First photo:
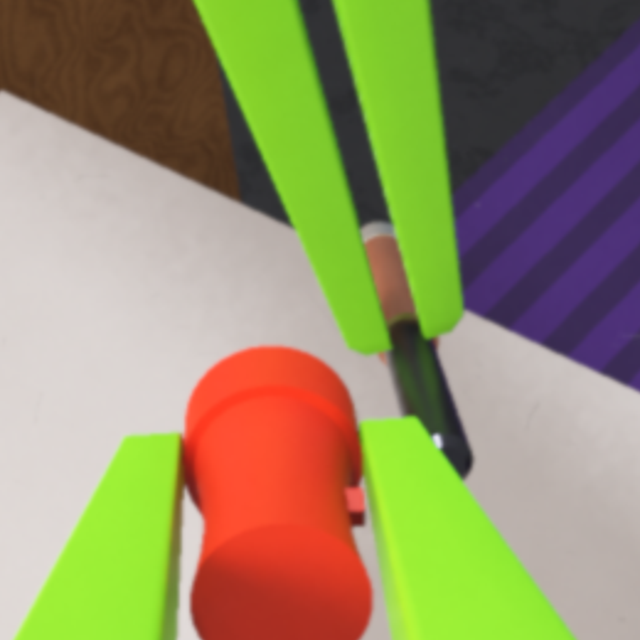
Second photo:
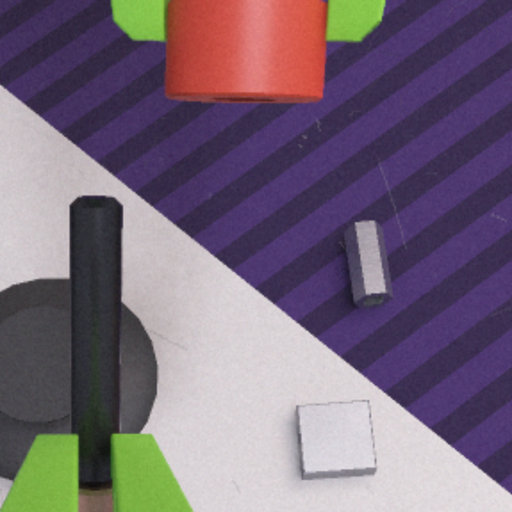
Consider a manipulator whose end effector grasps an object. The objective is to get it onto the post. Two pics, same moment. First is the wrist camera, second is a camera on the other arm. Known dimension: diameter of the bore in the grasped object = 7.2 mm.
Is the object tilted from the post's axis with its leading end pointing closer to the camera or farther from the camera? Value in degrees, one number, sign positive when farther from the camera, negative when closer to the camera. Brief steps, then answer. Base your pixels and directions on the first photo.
If it were straight, the object would be seen about 24° from end-on
It's seen about 26° from end-on
Its rear end leans 26 - 24 = 2° farther from the camera, so its leading end points closer to the camera
Answer: -2
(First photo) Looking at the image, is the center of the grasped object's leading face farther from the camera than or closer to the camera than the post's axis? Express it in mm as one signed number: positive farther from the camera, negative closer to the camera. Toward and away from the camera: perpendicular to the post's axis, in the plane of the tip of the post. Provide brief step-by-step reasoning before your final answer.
The first photo: leading end at [270, 423], post at [444, 465]
The second photo: leading end at [242, 99], post at [96, 197]
Let g be the gap along the axis, d the offset away from the first photo's camera, and s the offset to the right in the first photo
s ≈ -17.1 mm
In the first photo it looks -9.1 mm out along the axis: 0.44 g + 0.89 d + 0.1 s = -9.1
In the second photo it looks 10.5 mm out along the axis: 1.0 g + 0.08 d + 0.01 s = 10.5
Solving: g = 11.8 mm, d = -14.1 mm
Answer: -14.1
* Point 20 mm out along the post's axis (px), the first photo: [470, 552]
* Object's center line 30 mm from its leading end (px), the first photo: [280, 583]
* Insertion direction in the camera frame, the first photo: [-0.04, -0.43, 0.90]
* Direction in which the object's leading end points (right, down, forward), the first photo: [-0.04, -0.47, 0.88]
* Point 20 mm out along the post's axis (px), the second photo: [97, 25]
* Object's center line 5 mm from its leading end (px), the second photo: [245, 50]
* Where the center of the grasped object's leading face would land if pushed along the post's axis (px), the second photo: [237, 210]
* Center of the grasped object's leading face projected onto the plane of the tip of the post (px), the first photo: [267, 378]
